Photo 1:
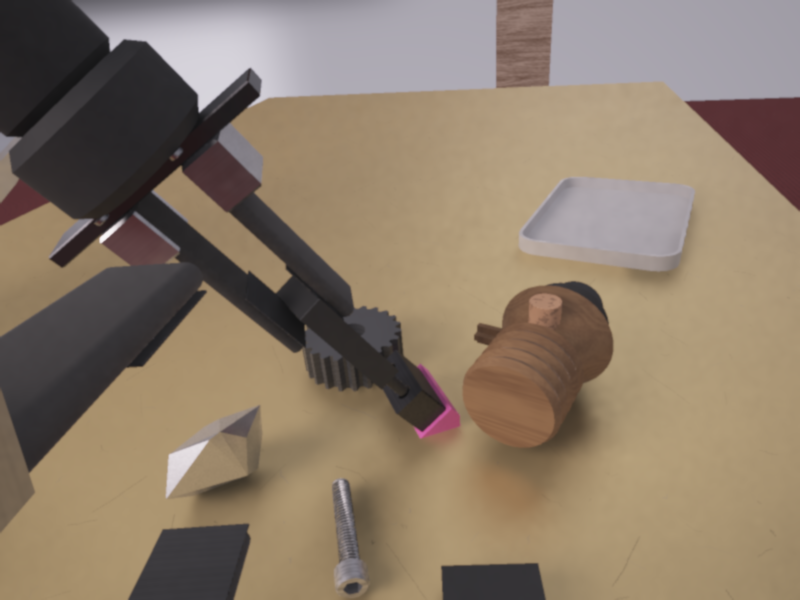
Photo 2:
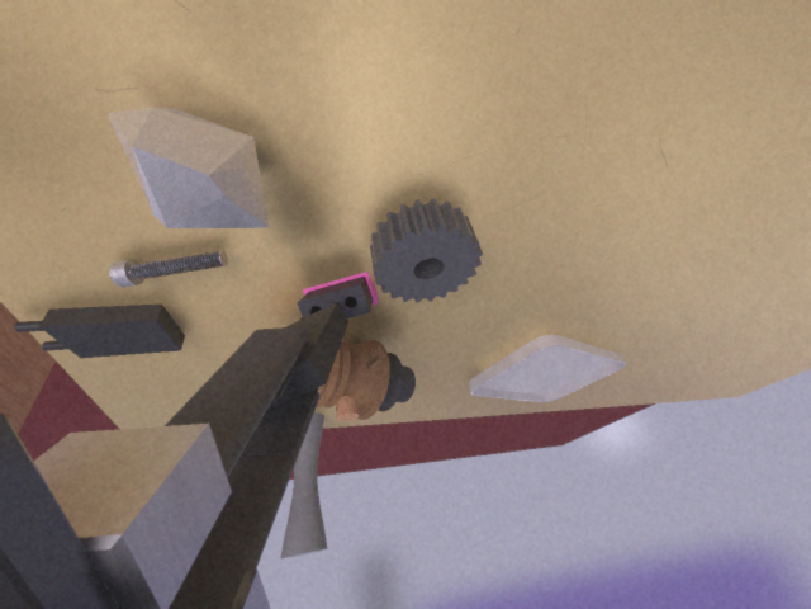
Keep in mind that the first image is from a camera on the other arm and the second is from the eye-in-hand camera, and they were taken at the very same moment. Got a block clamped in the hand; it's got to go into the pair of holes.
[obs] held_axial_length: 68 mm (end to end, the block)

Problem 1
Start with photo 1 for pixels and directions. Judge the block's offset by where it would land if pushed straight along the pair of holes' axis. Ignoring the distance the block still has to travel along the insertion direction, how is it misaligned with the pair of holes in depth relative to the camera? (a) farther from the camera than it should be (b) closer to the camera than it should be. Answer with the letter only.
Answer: b
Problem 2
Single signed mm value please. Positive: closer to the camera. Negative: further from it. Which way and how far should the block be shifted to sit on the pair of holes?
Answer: -6.2
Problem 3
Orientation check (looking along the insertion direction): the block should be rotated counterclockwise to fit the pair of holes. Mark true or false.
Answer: False
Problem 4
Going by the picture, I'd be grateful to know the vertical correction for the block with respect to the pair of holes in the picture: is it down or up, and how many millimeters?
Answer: Up, 1.5 mm
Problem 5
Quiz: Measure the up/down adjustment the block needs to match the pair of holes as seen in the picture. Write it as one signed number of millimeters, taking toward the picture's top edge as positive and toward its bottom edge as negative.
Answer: +1.5 mm
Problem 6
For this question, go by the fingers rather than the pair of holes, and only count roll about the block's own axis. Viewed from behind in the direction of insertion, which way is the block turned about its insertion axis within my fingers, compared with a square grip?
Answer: Anticlockwise
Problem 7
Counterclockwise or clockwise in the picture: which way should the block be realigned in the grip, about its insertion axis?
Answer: clockwise
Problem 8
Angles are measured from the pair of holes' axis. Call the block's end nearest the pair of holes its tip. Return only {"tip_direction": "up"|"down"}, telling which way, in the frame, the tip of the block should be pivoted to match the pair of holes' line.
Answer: {"tip_direction": "up"}
